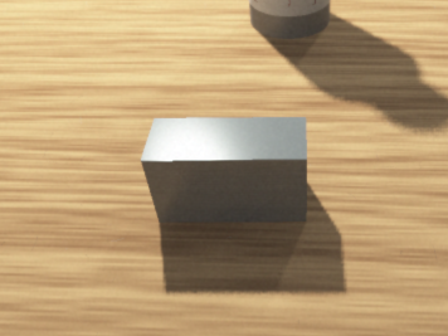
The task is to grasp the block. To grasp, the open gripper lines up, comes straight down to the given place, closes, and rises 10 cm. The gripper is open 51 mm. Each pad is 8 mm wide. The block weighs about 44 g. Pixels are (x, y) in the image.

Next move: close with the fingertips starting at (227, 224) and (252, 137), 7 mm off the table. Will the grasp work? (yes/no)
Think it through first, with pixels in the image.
Way in: clear.
The fingers overlap it by 27 mm from their tips.
Width at the pads: 24 mm
Once gripped, the pads press on it about 5° from head-on.
Weight: about 44 g
Center of mass: (231, 170), 2 mm horizontally from the middle of where it's gripped
The pads can hold that.
Answer: yes
